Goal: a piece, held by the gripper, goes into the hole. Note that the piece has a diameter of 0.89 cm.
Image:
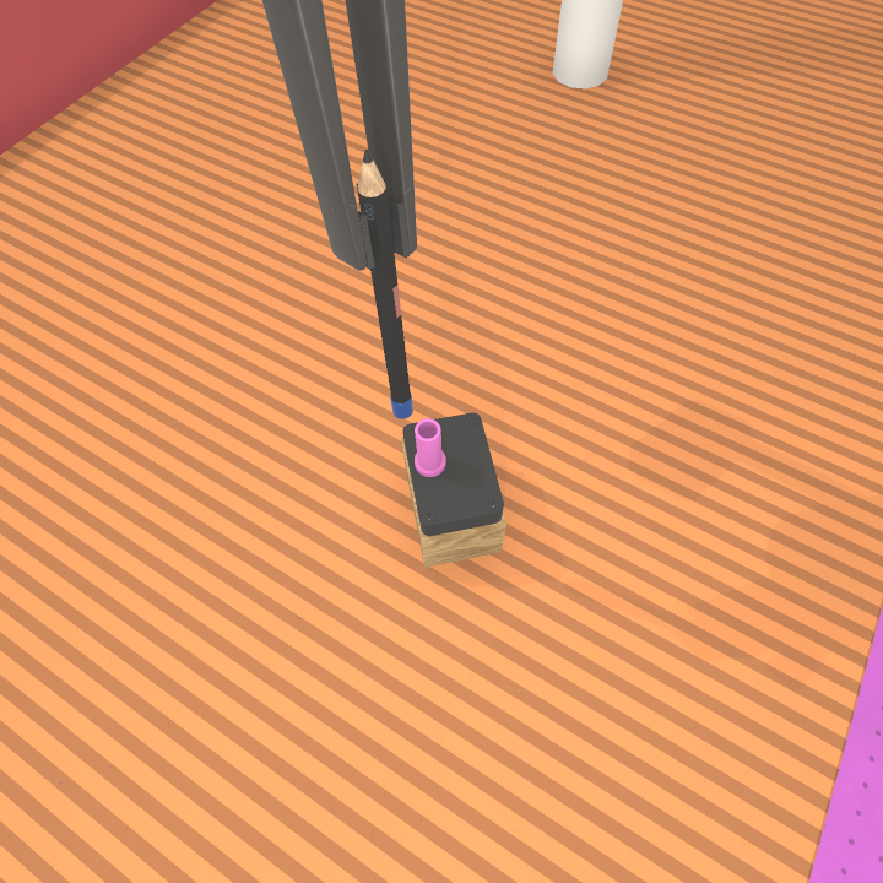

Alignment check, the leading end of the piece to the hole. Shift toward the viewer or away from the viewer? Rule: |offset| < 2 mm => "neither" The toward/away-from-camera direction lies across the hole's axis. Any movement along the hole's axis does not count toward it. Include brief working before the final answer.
Bottom at [403, 411], hole at [427, 429]
Gap along the axis ≈ 39.2 mm
Pushed straight in, it lands at [409, 453]
Its miss has a component of 22.0 px toward the viewer
Scale that way ≈ 1.78 px/mm
Offset = 22.0 / 1.78 = 12.4 mm
=> away
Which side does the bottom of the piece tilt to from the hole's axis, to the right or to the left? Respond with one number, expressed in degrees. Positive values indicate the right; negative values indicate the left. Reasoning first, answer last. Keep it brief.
Bottom at [403, 411]
50 mm back along its center line: [392, 338]
If it were straight, that would be at [392, 338]
The difference has a component of 0.0 px to the left
At about 2.78 px/mm, that's 0.0 / 2.78 = 0.0 mm
Its tail end leans asin(0.0 / 50) = 0° that way
=> 0
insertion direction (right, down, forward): [0.02, 0.48, 0.88]
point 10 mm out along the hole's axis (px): [426, 419]
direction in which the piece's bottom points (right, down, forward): [0.02, 0.48, 0.88]
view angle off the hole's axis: 30 deg
